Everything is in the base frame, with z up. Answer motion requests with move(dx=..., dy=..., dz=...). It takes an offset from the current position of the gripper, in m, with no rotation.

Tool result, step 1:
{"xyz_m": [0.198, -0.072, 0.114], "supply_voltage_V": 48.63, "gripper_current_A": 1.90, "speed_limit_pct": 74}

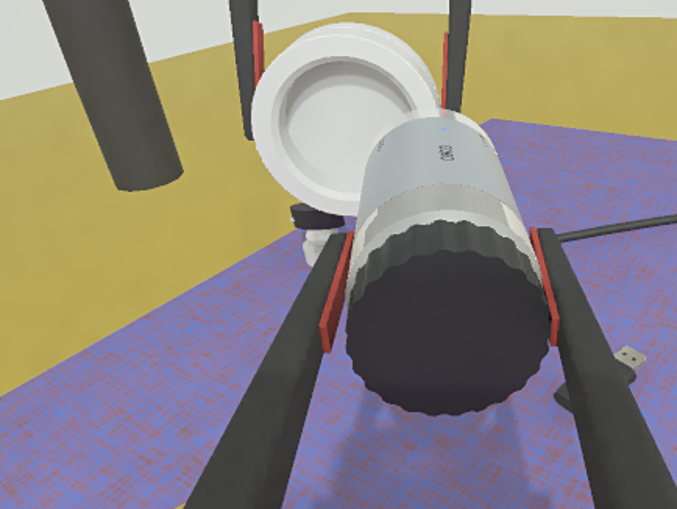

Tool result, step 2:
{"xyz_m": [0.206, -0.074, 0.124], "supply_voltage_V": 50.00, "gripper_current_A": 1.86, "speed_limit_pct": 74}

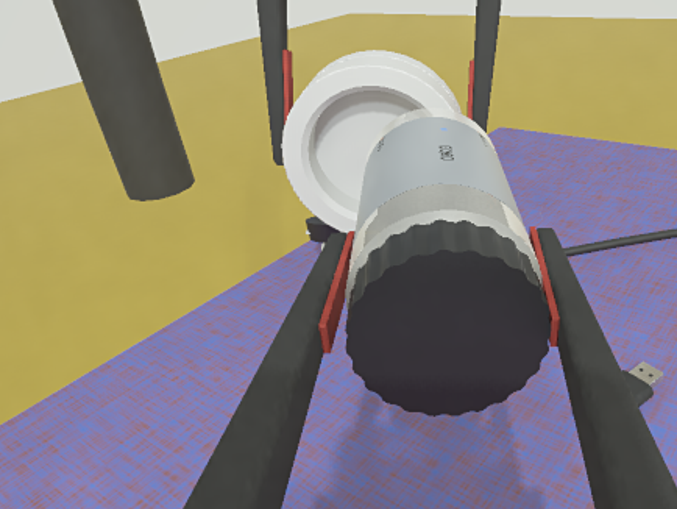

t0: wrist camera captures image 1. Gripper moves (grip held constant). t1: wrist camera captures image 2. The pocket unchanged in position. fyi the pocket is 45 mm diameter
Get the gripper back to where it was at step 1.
move(dx=-0.008, dy=0.002, dz=-0.010)
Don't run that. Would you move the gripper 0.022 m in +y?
move(dx=0.000, dy=0.022, dz=0.000)
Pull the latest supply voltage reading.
50.00 V
